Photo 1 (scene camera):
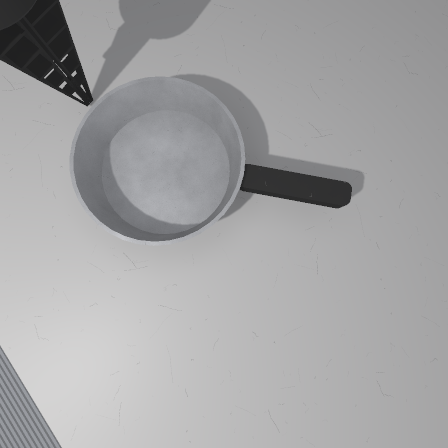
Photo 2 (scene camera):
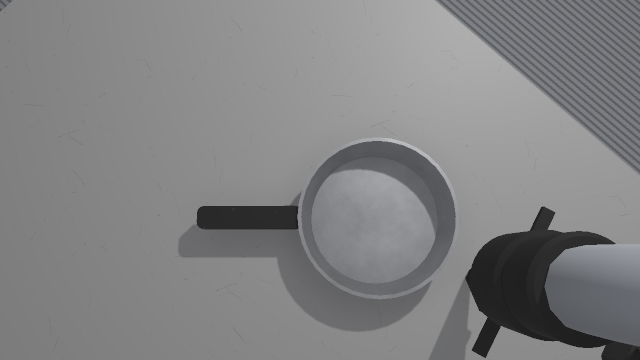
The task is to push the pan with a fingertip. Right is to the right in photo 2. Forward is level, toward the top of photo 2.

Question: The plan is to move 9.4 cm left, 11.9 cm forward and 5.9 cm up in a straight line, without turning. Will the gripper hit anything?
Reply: Yes.
